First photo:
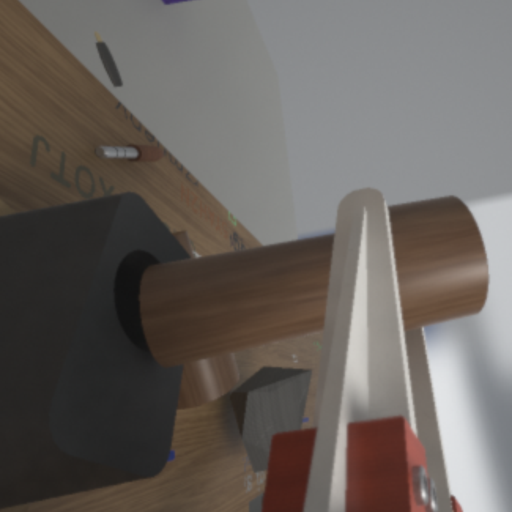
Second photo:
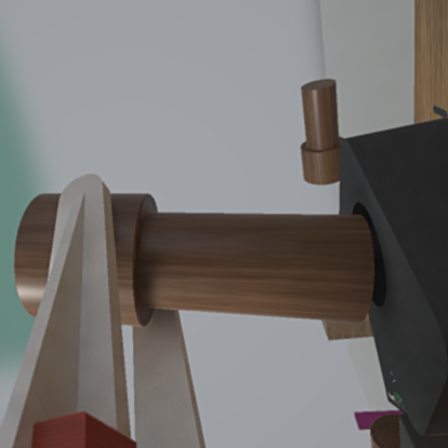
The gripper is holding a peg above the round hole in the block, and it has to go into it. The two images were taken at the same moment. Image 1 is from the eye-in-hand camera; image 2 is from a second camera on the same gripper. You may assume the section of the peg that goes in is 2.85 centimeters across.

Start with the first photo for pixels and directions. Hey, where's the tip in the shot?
[161, 315]

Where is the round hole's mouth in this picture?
[148, 299]

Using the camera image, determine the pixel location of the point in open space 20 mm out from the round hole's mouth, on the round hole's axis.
[218, 286]

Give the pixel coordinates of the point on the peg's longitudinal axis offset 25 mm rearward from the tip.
[254, 296]

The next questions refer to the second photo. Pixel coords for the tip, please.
[357, 268]

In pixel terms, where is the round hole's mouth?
[367, 253]

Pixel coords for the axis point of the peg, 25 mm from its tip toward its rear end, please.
[259, 264]

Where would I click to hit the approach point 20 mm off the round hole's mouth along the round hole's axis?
[290, 264]

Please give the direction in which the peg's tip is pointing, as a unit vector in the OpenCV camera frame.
[0.97, 0.02, -0.24]

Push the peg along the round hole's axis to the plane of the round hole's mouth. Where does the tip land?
[373, 266]

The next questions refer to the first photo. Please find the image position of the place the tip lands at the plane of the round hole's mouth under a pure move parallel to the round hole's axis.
[147, 318]

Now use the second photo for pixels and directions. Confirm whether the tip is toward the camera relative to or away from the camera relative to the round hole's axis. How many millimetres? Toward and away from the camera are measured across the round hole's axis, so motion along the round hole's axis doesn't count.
4.3 mm toward

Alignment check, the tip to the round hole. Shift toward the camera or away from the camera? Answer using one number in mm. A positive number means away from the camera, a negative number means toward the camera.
4.3

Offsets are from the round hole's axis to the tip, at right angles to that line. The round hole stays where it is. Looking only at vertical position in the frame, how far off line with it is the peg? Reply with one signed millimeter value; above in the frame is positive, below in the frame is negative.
-3.4 mm

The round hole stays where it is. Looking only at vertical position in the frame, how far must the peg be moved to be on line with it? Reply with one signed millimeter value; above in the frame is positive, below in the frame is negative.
+3.4 mm

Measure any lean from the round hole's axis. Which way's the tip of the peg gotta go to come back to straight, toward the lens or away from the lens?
Toward

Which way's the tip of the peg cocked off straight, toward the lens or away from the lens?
Away

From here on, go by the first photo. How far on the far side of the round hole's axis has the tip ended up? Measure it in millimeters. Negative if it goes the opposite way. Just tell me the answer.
-2.1

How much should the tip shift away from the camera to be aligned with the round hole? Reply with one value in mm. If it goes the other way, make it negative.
2.1

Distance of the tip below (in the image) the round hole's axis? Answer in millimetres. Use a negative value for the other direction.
5.1

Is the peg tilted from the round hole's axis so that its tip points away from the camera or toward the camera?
Toward
